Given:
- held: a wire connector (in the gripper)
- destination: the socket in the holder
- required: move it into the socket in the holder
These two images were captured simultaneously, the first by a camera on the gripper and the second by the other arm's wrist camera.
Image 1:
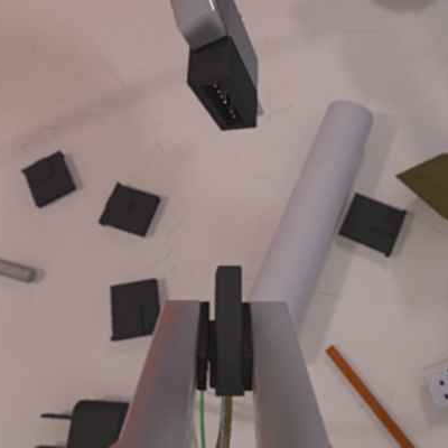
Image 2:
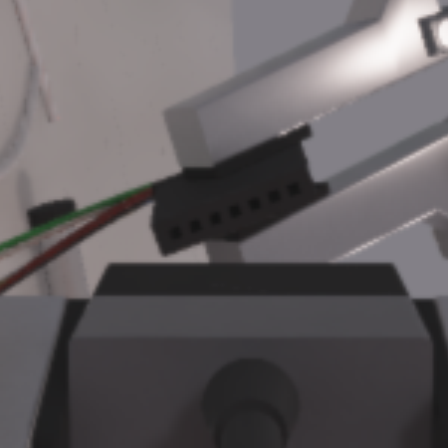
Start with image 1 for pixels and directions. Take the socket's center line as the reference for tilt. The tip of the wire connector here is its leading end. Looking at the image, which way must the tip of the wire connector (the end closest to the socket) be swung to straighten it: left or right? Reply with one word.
right

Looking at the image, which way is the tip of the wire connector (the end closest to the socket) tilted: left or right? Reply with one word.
left

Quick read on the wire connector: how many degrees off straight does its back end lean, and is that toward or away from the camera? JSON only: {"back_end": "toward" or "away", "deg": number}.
{"back_end": "away", "deg": 2}

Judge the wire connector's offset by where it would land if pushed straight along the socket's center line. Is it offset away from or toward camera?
Away

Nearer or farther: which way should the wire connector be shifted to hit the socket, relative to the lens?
Nearer

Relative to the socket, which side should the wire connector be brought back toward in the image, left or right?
Left

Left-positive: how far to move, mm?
2.4 mm

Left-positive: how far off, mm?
-2.4 mm
